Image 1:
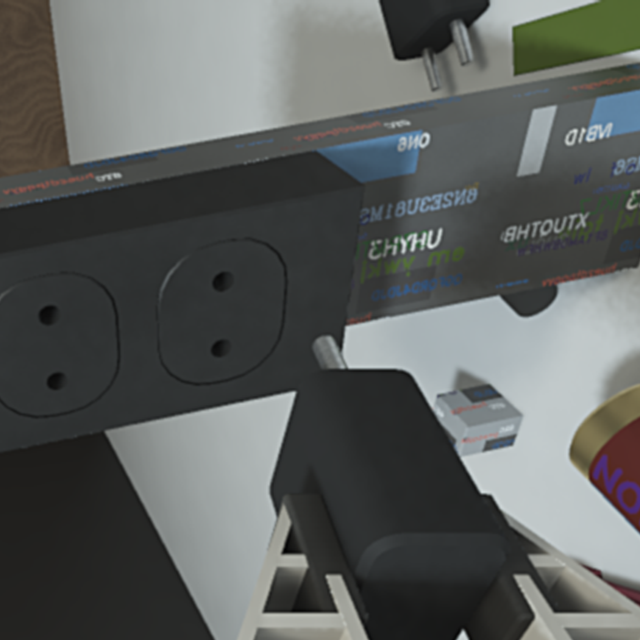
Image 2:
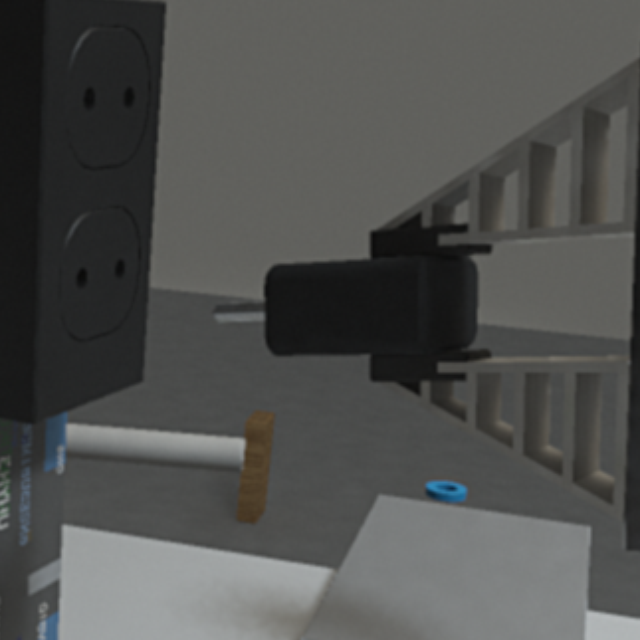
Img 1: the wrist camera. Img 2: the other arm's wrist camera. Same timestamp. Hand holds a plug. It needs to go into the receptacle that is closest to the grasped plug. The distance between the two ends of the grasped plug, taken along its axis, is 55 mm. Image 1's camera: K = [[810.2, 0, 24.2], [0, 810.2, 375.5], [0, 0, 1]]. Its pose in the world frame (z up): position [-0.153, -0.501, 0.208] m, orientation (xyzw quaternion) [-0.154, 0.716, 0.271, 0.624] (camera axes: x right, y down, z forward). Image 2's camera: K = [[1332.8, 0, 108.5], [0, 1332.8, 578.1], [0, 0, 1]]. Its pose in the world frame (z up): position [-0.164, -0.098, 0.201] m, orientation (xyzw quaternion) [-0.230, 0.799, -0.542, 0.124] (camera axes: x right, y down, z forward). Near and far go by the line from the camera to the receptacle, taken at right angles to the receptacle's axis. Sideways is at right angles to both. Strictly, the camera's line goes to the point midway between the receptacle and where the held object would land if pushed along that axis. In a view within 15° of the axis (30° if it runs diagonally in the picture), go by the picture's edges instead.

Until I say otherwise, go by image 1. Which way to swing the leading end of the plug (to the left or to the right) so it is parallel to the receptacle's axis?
left
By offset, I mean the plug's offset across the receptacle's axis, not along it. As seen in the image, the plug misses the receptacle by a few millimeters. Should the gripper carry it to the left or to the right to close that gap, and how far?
To the left, 7 mm
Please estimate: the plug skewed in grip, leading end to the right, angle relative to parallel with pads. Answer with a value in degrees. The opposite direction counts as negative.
0.0
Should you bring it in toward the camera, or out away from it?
Out away from it
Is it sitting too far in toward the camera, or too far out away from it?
Too far in toward the camera
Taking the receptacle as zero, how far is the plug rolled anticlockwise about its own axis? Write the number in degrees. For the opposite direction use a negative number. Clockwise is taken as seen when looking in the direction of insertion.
-6.4
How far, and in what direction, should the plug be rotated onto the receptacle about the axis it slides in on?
6.4 degrees counterclockwise
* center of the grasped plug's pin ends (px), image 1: x=312, y=380
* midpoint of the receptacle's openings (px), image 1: x=222, y=315
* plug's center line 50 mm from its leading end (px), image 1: x=400, y=587
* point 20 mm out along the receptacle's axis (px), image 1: x=255, y=360
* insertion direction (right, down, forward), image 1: [-0.17, -0.56, 0.81]
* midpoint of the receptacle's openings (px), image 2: x=101, y=274
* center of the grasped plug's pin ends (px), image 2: x=236, y=311
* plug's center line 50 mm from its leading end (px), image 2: x=432, y=304
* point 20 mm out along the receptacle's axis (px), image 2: x=171, y=284
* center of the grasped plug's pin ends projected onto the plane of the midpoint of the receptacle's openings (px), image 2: x=109, y=291
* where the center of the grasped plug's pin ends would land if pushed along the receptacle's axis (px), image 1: x=242, y=295
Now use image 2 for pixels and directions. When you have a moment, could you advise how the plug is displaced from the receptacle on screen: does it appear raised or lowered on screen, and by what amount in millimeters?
Lowered, 4 mm
